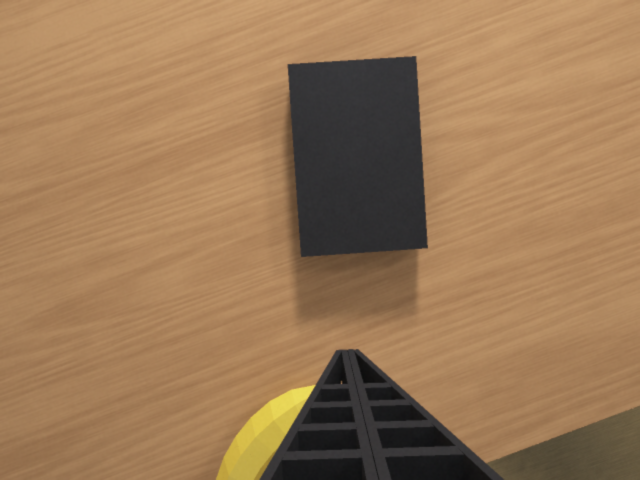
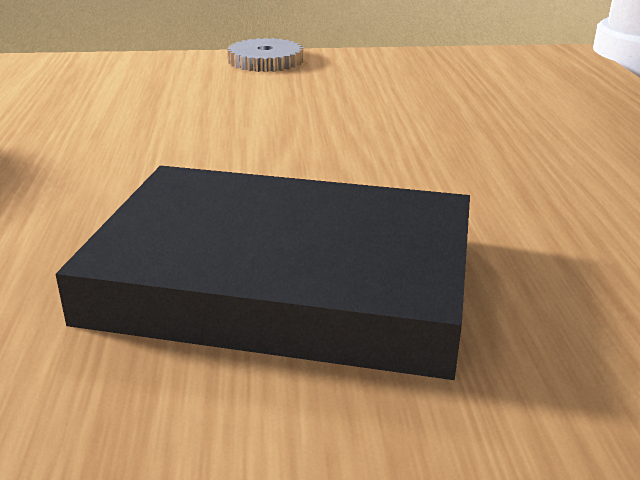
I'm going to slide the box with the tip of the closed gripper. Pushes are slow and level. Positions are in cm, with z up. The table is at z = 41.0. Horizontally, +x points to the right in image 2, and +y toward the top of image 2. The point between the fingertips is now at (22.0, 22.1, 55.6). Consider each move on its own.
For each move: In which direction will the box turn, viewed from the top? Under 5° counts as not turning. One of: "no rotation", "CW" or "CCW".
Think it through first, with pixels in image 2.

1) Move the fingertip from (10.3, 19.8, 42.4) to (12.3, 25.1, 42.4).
Center of mass: (283, 255)
Path: (188, 366) to (265, 271)
The line of the push goes through the center of mass.
That leaves almost no lever to turn it.
Answer: no rotation

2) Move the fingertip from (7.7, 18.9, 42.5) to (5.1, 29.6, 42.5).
Center of mass: (283, 255)
Path: (95, 382) to (100, 210)
Looking along the push, its line passes 6.9 cm left of the center of mass.
Pushing on the left turns it clockwise.
Answer: CW

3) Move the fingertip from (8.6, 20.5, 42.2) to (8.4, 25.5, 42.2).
Center of mass: (283, 255)
Path: (140, 355) to (161, 269)
Looking along the push, its line passes 4.5 cm left of the center of mass.
Pushing on the left turns it clockwise.
Answer: CW
